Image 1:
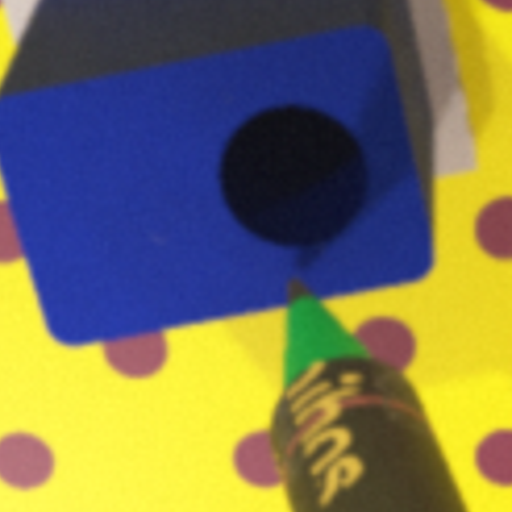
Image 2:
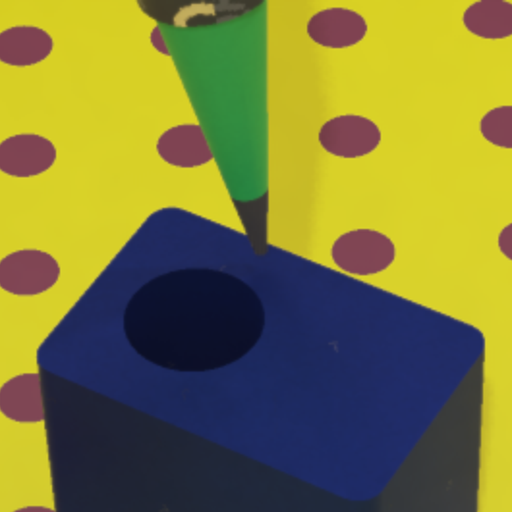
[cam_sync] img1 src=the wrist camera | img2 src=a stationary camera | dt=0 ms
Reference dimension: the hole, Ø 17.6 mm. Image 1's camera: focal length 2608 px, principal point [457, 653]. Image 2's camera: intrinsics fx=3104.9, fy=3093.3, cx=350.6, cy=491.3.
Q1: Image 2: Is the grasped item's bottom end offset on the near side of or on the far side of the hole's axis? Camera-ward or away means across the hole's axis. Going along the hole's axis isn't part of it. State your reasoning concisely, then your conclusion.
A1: Image 2: leading end at [261, 251], hole at [194, 319]
Image 1: leading end at [295, 284], hole at [293, 177]
Let g be the gap along the axis, d the offset away from image 2's camera, and s the offset to the right in image 2
s ≈ 8.8 mm
In image 2 it looks 8.0 mm out along the axis: 0.68 g + 0.73 d - 0.01 s = 8.0
In image 1 it looks 1.9 mm across the axis (right is positive): 0.8 d - 0.6 s = 1.9
Solving: g = 2.3 mm, d = 9.0 mm
=> Far side

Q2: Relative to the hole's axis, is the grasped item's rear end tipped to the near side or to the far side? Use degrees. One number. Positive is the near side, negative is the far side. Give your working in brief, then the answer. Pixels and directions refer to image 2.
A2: If it were straight, the grasped item would be seen about 44° from end-on
It's seen about 52° from end-on
Its rear end leans 52 - 44 = 8° to the far side, so its leading end points to the near side
=> -8

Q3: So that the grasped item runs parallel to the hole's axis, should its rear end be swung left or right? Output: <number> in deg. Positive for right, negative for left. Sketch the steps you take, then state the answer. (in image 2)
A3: Leading end at [261, 251]
30 mm back along its center line: [221, 56]
If it were straight, that would be at [254, 74]
The difference has a component of 32.5 px left
At about 8.45 px/mm, that's 32.5 / 8.45 = 3.8 mm
Its rear end leans asin(3.8 / 30) = 7° that way, so its leading end points right
=> 7
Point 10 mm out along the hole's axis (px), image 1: [289, 207]
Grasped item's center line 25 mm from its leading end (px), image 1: [326, 369]
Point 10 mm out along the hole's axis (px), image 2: [190, 263]
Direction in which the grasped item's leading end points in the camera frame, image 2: [0.14, 0.72, 0.68]
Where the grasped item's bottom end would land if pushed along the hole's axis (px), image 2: [261, 264]
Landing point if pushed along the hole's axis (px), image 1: [296, 276]
